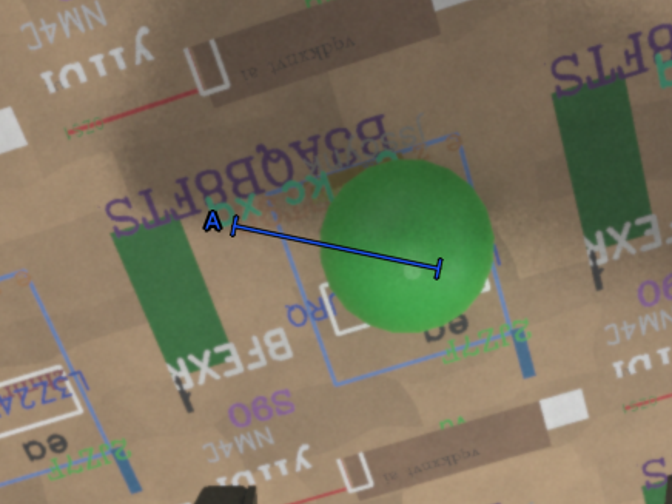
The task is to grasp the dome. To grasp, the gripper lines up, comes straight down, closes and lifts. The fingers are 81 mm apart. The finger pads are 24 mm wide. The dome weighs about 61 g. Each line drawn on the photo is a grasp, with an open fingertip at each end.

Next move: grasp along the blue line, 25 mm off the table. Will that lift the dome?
No
